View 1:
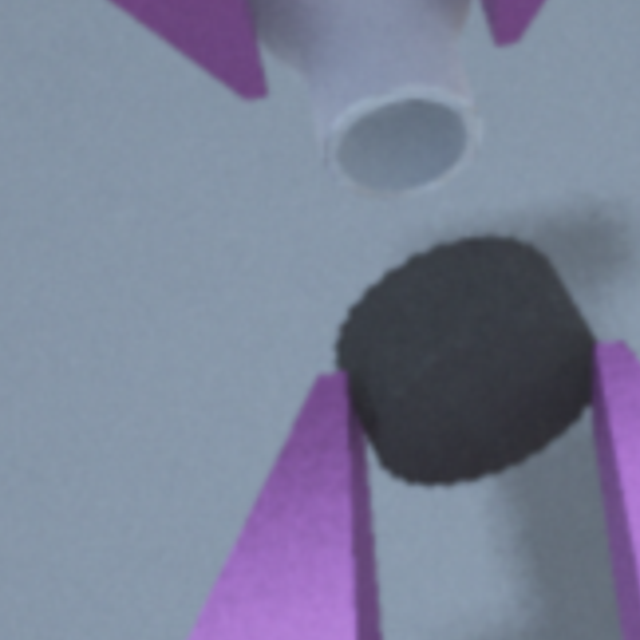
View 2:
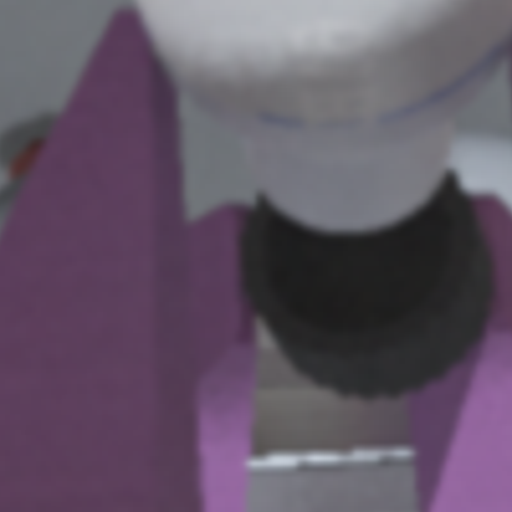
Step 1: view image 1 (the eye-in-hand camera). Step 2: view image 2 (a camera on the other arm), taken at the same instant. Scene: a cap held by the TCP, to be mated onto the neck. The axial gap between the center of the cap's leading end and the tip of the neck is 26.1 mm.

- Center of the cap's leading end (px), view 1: [447, 322]
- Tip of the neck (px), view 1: [403, 147]
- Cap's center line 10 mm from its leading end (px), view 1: [481, 389]
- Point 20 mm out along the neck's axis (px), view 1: [438, 275]
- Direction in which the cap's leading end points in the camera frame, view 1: [-0.39, -0.75, 0.54]
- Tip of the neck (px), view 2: [349, 137]
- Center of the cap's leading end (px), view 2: [355, 241]
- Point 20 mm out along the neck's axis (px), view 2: [357, 223]
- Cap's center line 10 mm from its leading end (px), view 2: [374, 278]
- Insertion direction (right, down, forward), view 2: [-0.05, -0.51, -0.86]
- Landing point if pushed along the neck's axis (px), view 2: [345, 131]
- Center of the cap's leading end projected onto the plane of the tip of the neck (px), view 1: [401, 151]

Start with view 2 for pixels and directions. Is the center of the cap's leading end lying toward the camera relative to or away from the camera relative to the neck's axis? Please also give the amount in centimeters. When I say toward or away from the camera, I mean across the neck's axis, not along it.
0.1 cm away

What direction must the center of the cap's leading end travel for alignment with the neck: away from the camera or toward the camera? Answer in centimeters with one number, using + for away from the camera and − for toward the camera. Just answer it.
-0.1

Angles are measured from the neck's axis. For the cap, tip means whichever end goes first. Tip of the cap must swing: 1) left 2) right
2

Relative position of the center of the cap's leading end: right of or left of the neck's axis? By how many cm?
0.0 cm

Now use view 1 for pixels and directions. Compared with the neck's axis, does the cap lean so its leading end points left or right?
Left

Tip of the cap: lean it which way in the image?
Right
